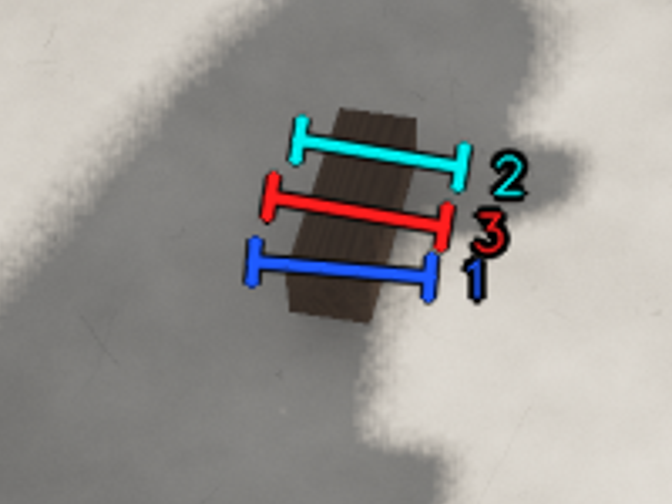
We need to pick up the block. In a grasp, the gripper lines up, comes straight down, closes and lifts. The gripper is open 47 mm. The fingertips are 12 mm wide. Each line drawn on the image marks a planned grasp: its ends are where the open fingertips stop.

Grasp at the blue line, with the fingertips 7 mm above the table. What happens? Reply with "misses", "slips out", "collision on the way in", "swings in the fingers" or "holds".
holds
